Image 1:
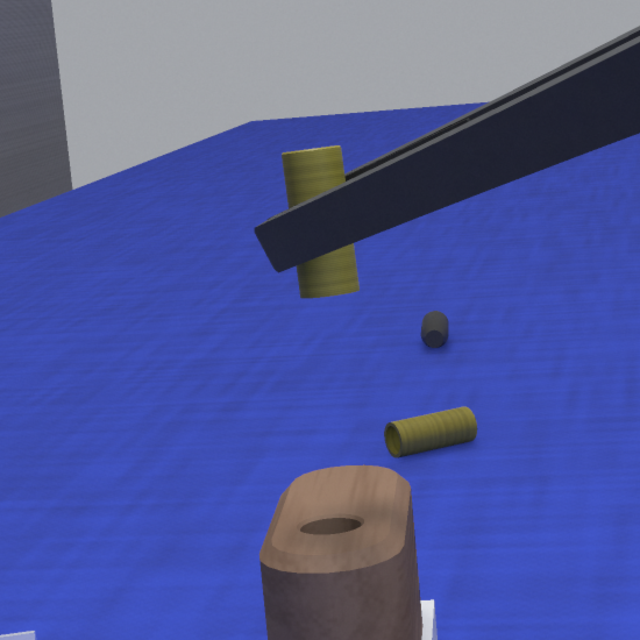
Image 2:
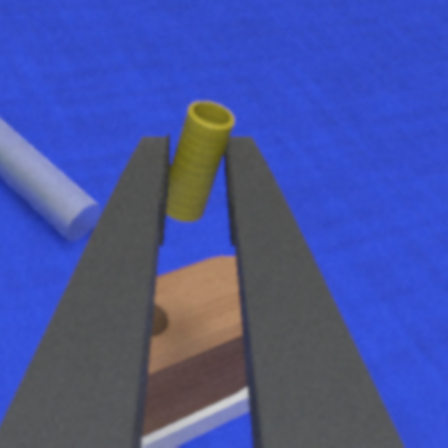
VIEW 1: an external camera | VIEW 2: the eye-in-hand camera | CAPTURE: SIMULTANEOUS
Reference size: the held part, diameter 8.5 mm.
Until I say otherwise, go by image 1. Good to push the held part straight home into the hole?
Not yet. Swing the held part's tail end 2° right and 5° towards the camera, pivoting on its tip. Move the held part 0.3 cm left and 0.3 cm away from the camera. Then slide it straight in.
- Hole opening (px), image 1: (330, 524)
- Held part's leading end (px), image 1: (330, 293)
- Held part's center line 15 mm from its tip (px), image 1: (316, 188)
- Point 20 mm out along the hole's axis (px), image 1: (318, 390)
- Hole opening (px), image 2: (147, 317)
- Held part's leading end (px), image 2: (181, 207)
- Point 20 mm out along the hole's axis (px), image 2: (167, 247)
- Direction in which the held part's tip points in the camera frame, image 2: [-0.26, 0.87, 0.41]
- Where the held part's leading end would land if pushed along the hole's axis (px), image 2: (145, 332)
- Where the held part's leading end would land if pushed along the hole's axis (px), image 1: (351, 527)
